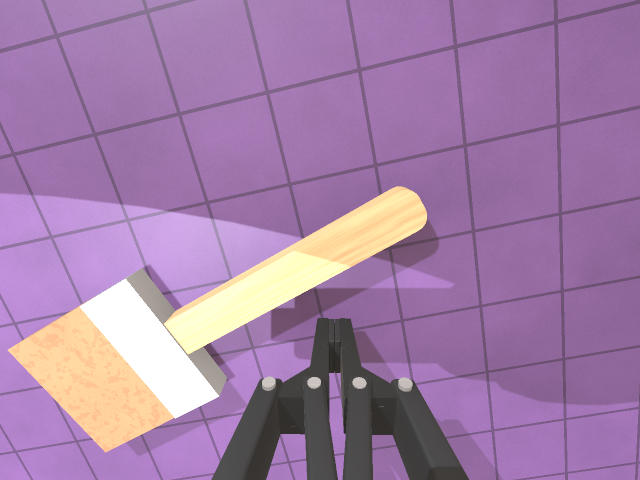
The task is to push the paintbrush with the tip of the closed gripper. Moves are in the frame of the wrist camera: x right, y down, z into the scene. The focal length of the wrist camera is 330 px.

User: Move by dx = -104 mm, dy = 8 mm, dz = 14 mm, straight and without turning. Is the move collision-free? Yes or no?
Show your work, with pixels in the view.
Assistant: Path of the gripper's tip: (333, 333) to (123, 342)
Height above the table: 9 mm to -1 mm
After 37 mm, a finger hits the paintbrush at (238, 322).
Answer: No
